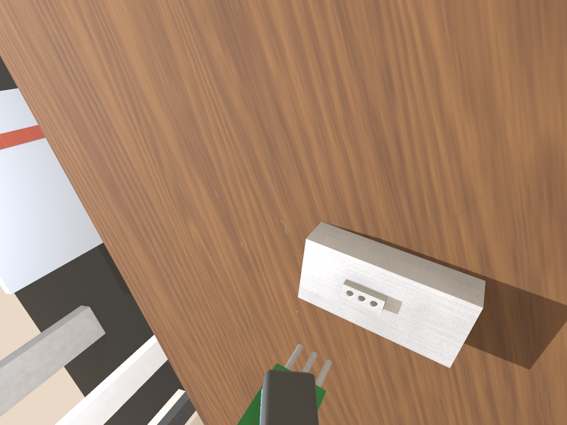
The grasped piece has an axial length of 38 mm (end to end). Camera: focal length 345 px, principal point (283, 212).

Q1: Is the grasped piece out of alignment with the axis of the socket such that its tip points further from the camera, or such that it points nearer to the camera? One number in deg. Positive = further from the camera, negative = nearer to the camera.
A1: 4

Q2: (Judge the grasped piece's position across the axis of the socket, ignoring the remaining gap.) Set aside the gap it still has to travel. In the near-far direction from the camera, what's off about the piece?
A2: It's too near the camera.

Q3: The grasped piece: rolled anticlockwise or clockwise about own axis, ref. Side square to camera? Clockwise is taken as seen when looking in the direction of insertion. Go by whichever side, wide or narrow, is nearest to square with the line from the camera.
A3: Anticlockwise

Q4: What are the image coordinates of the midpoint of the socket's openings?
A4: (361, 299)

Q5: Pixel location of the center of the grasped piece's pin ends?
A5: (314, 354)

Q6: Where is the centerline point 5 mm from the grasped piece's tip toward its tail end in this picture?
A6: (308, 365)

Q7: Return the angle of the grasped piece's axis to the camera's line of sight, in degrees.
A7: 52 deg

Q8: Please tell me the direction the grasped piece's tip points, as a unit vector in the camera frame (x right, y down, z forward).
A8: [0.46, -0.39, 0.80]

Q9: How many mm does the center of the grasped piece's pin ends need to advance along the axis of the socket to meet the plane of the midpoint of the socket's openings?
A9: 36 mm

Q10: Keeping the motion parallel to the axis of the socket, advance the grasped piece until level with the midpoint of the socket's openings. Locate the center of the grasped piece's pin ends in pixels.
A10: (352, 287)

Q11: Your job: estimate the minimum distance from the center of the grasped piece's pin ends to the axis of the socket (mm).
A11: 6 mm
